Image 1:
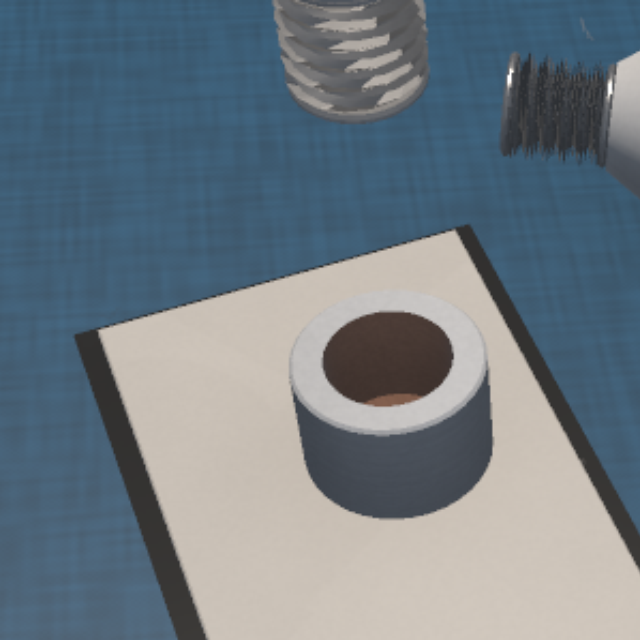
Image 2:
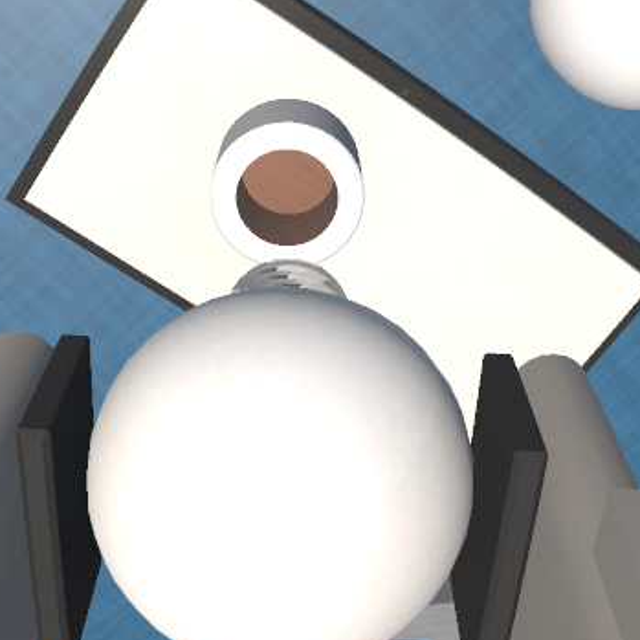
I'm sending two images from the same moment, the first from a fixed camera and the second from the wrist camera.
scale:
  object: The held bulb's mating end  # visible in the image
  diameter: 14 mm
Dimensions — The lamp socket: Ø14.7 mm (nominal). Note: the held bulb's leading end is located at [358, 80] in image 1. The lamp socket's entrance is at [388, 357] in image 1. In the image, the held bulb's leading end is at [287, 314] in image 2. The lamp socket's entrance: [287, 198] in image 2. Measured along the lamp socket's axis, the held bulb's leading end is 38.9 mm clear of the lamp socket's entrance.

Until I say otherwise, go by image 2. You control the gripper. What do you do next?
Move the held bulb 0.0008 m left. Then push it straight in.
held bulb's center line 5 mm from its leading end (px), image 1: [353, 37]
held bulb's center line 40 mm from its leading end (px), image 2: [277, 535]
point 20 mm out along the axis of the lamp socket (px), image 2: [284, 249]
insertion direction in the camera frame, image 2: [0.06, -0.42, 0.90]
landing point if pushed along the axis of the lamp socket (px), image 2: [292, 200]
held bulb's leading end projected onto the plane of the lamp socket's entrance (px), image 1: [392, 362]
